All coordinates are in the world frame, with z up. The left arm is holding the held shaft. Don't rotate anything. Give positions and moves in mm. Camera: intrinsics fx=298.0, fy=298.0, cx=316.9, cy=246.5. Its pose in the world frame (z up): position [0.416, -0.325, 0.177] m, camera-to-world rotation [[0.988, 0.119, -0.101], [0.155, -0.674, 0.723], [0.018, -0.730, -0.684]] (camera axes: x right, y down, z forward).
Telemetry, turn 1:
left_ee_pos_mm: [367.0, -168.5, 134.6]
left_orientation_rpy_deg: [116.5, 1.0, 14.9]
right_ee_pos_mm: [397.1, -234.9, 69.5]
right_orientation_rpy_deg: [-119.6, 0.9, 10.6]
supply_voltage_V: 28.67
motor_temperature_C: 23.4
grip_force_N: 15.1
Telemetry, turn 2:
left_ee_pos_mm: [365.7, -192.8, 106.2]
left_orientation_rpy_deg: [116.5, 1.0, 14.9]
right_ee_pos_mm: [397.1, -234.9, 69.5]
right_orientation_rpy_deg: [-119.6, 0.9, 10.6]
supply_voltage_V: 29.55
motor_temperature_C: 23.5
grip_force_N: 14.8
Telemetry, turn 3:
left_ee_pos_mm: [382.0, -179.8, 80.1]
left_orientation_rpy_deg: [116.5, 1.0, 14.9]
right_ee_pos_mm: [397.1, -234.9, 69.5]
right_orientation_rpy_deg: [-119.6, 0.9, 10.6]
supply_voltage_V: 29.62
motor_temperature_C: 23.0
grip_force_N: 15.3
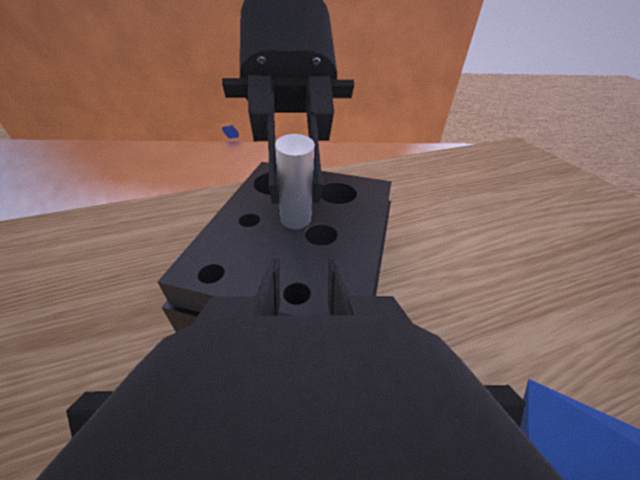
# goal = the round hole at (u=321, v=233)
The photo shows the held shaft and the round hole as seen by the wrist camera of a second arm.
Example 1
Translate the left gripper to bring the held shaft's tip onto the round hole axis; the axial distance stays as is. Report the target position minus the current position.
[18.6, -10.0, 0.0]
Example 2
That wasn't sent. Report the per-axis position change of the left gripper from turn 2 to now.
[16.3, 13.0, -26.1]
